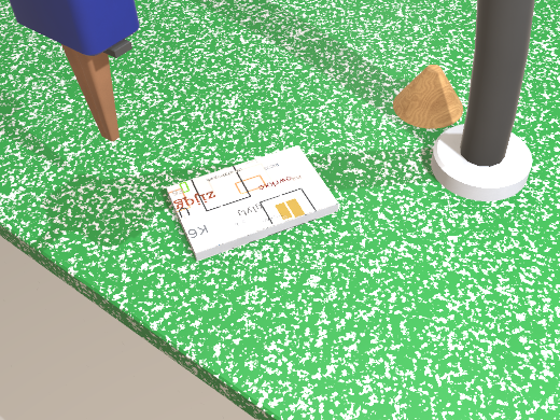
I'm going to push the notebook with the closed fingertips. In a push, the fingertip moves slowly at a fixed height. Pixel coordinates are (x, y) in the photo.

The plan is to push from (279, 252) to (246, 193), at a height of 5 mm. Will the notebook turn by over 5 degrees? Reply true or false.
false
